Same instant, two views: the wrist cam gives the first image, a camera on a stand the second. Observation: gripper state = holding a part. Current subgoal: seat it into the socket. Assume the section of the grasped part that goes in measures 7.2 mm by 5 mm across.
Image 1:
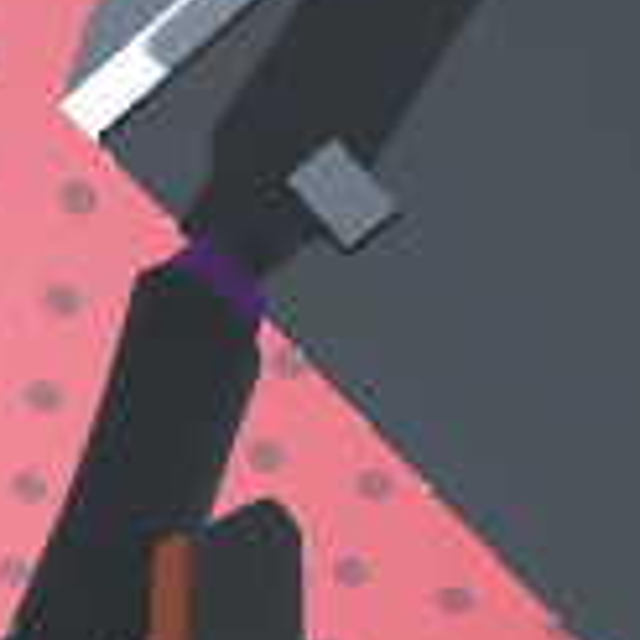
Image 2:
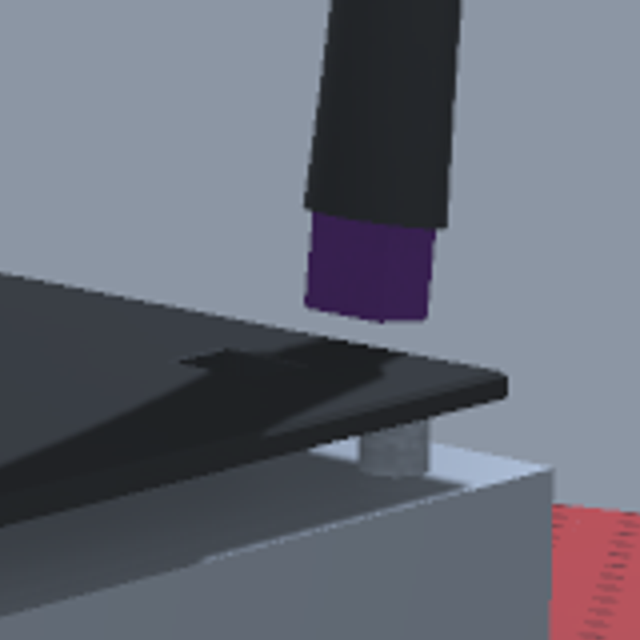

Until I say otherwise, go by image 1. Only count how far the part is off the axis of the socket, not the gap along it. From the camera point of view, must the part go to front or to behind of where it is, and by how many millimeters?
To front, 6.9 mm
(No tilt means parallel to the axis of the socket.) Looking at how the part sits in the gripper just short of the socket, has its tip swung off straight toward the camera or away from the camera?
Its tip has swung 6° toward the camera.
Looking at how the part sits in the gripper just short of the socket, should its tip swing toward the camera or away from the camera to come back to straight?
Its tip should swing 6° away from the camera.
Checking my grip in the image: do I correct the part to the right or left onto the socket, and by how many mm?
Right, 9.0 mm
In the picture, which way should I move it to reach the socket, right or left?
right
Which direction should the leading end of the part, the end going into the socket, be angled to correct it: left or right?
left
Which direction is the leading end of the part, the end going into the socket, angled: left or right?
right
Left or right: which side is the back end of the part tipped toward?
Left
